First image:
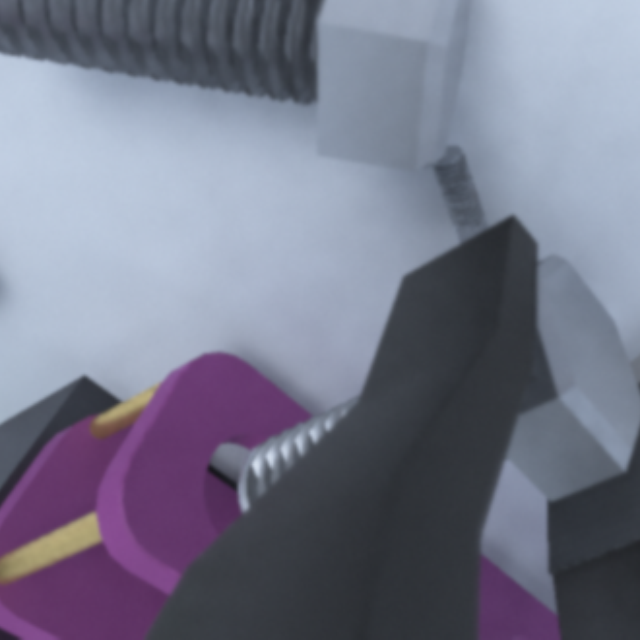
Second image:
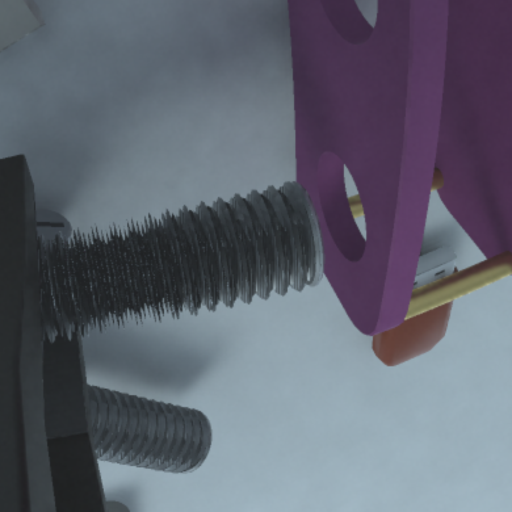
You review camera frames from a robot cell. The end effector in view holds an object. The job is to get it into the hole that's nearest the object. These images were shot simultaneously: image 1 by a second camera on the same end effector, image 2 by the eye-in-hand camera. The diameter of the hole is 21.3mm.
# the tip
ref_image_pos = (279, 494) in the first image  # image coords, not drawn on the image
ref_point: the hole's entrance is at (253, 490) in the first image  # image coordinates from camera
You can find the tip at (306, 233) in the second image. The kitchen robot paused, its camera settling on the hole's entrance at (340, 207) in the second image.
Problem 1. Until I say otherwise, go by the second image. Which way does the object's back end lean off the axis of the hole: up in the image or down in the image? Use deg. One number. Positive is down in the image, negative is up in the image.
-3
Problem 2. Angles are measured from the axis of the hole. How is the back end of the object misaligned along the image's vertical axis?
Tilted up
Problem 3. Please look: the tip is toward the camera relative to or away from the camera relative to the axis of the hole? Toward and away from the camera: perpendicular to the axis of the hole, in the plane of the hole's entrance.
toward
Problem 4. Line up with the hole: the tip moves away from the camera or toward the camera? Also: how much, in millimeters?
away, 2.7 mm
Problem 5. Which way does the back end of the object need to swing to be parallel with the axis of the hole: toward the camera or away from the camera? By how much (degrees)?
toward, 1°
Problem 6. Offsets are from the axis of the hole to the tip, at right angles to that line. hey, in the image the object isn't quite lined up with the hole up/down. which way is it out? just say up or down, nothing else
down
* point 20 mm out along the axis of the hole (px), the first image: (331, 455)
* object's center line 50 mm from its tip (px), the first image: (511, 388)
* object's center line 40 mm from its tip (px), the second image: (88, 281)
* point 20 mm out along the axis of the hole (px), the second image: (241, 237)
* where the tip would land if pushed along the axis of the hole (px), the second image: (349, 219)
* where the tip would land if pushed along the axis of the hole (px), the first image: (245, 509)
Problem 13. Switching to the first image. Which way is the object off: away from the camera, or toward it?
toward
